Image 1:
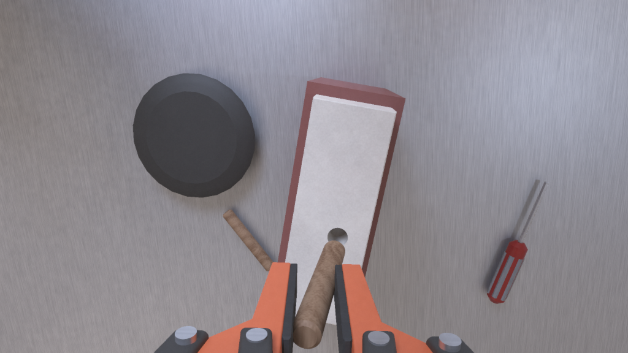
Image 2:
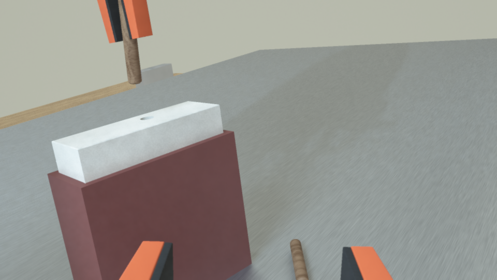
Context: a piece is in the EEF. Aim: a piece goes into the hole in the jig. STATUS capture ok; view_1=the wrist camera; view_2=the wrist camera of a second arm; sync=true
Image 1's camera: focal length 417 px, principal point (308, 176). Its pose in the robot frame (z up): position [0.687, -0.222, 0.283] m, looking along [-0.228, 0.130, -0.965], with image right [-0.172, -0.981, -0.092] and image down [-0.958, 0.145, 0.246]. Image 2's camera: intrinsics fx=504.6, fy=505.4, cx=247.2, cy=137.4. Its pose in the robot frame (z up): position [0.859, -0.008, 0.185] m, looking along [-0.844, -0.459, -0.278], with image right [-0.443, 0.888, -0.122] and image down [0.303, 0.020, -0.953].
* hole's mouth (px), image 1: (337, 237)
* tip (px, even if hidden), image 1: (334, 249)
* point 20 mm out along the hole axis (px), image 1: (336, 257)
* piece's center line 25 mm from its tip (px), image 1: (323, 281)
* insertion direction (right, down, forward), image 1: [0.09, -0.25, 0.96]
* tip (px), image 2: (135, 83)
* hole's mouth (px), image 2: (147, 118)
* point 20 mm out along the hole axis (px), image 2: (141, 86)
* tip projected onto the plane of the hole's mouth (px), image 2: (142, 120)
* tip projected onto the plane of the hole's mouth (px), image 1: (336, 227)

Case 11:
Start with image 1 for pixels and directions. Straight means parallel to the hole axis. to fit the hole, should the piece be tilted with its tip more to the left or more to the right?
left

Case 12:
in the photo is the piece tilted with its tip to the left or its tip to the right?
right

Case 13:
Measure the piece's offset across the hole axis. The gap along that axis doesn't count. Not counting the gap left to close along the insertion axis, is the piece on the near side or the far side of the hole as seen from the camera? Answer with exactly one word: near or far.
near

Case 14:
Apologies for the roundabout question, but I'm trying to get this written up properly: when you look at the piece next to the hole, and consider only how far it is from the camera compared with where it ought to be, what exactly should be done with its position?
Move it farther from the camera
